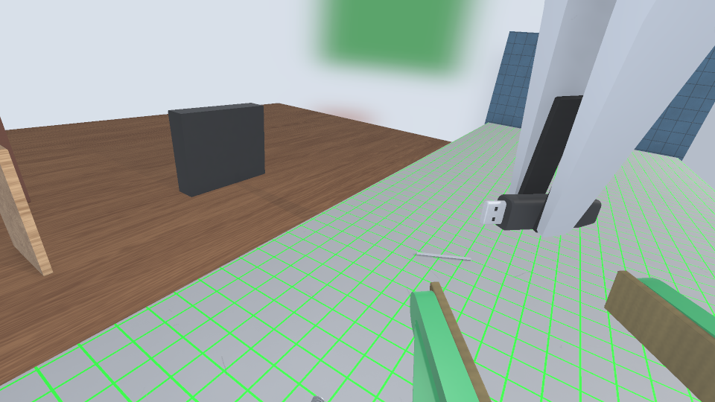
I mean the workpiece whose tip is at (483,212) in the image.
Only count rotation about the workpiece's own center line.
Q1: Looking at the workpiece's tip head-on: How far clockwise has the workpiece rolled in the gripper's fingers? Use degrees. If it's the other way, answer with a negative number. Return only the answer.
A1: -13
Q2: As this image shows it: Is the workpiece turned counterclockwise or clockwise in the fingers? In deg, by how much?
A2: Counterclockwise, 13 degrees
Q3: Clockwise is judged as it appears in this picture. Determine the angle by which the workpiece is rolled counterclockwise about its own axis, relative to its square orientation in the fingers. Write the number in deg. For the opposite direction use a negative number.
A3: 13
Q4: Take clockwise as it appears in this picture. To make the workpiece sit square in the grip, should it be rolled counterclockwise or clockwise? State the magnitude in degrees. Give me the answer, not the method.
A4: Clockwise, 13 degrees
